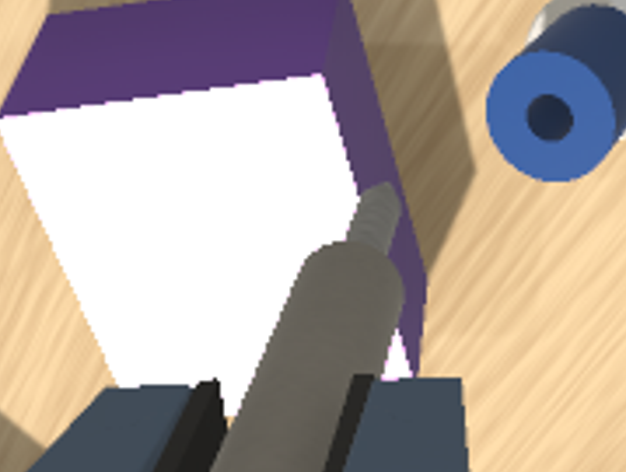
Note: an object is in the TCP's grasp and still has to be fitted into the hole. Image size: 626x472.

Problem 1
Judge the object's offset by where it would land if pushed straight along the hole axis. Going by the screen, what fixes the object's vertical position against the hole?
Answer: Bring it higher

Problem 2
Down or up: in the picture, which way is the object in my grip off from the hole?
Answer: down

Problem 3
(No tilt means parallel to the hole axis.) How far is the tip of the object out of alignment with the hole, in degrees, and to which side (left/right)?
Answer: 15 degrees, left

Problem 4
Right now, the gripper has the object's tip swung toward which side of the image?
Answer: Left

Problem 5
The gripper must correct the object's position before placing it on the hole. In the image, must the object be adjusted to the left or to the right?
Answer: To the right

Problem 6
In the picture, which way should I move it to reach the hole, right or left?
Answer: right

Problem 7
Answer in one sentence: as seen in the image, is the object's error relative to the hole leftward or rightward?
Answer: Its error is leftward.
